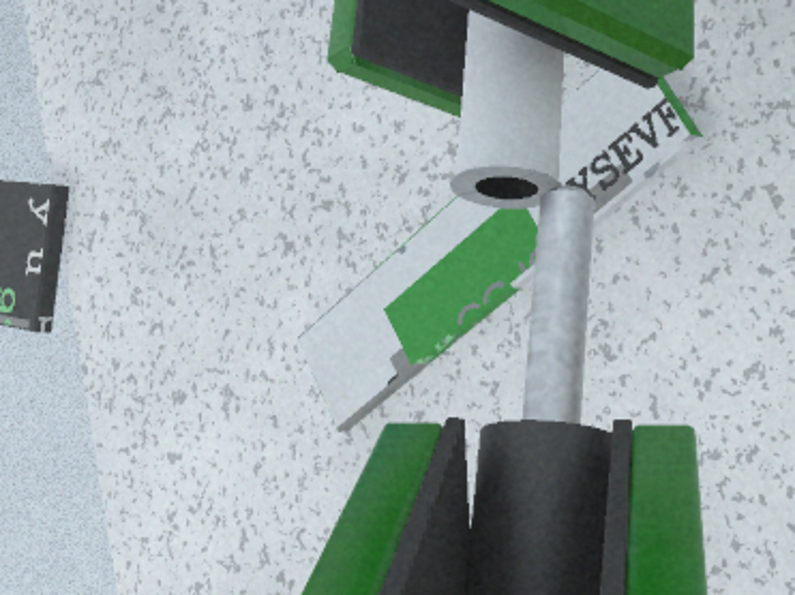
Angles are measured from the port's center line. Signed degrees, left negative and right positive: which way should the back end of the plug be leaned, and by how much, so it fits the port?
+1.7°

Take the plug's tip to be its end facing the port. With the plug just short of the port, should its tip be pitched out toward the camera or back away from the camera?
Out toward the camera

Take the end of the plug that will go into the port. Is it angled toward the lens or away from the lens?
Away from the lens

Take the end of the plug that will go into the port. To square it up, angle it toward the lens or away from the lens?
Toward the lens

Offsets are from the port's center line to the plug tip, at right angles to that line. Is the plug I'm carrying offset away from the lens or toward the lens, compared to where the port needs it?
It's offset toward the lens.

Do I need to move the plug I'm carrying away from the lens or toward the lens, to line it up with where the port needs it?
I need to move it away from the lens.

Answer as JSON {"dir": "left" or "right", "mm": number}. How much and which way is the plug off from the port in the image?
{"dir": "right", "mm": 4.5}

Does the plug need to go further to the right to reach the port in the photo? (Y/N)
N

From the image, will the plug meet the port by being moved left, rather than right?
Yes
